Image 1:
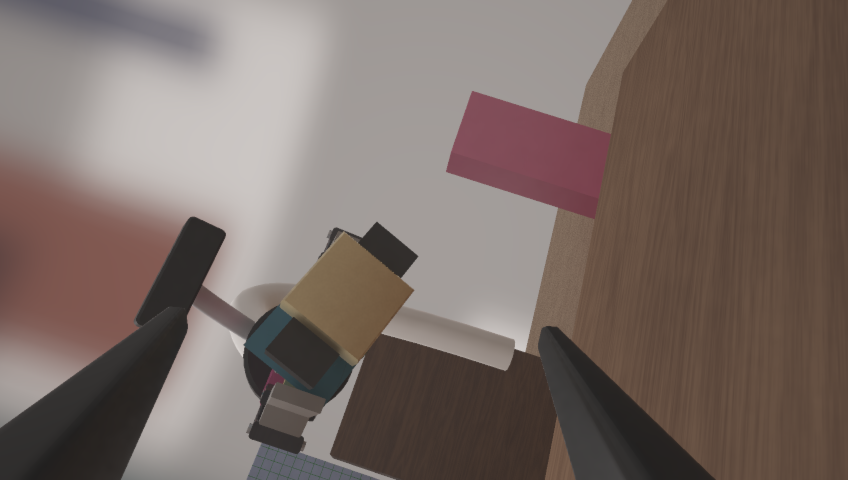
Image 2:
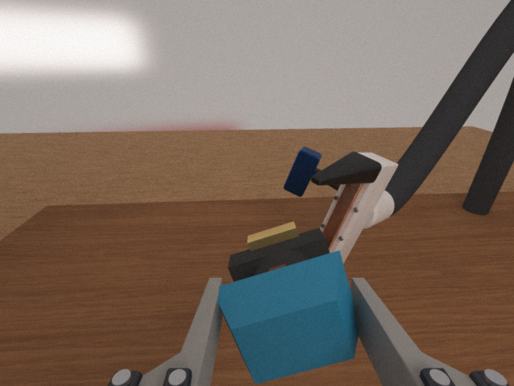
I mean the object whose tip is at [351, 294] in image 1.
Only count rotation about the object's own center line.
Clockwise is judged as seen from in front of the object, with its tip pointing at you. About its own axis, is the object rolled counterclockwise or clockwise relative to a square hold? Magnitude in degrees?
clockwise, 18.7°
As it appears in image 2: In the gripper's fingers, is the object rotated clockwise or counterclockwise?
counterclockwise
